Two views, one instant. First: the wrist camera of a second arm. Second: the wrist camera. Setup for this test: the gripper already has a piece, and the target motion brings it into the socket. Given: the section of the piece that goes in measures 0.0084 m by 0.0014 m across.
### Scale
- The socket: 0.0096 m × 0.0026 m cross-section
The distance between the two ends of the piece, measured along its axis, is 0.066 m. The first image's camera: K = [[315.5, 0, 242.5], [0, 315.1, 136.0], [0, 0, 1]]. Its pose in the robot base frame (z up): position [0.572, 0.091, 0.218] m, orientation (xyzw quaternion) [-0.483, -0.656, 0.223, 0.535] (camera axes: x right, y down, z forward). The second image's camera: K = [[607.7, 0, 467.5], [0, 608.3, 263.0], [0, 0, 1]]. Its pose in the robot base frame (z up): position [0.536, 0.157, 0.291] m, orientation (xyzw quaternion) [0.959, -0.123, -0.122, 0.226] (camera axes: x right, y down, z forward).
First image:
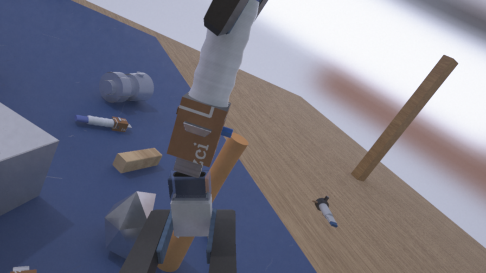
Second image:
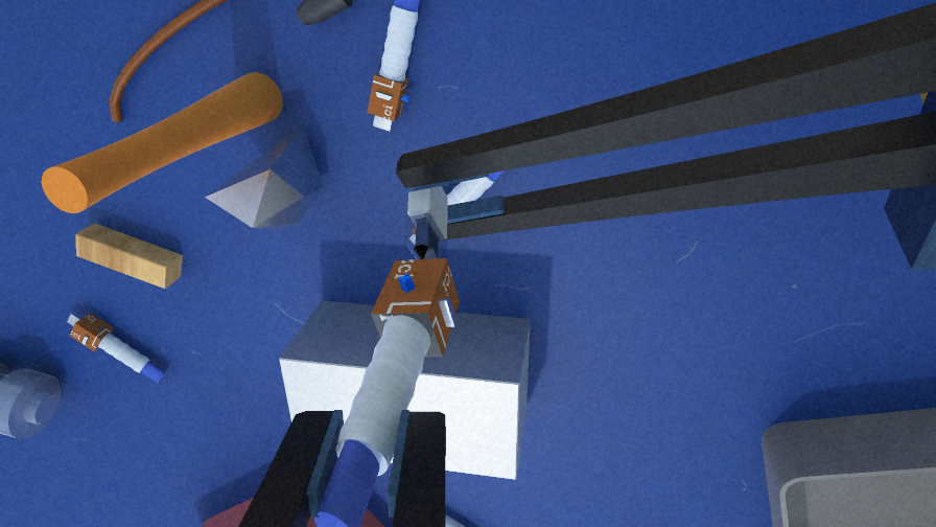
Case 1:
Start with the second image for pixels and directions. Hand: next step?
Tilt the piece's back end 13 degrees to the right and 15 degrees away from the viewer, pivoting on its tip. Roll it 4 degrees anticlockwise, as seen from its back end. Shift the piece 2 mm to the left. Then slide it straight in.
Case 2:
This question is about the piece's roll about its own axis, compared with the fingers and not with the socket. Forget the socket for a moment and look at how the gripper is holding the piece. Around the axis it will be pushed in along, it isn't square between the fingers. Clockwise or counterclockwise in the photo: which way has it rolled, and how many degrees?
counterclockwise, 13 degrees
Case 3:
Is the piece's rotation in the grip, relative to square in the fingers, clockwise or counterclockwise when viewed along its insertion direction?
Counterclockwise
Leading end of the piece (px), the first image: [186, 173]
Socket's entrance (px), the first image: [189, 174]
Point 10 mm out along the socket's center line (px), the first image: [187, 145]
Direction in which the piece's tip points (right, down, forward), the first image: [-0.31, 0.90, 0.29]
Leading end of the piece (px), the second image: [434, 262]
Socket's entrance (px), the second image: [426, 257]
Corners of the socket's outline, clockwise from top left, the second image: [413, 247], [424, 244], [438, 267], [428, 269]
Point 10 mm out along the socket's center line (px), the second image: [425, 293]
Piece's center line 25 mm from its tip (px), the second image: [406, 338]
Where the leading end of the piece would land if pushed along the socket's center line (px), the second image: [435, 257]
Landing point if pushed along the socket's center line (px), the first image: [186, 177]
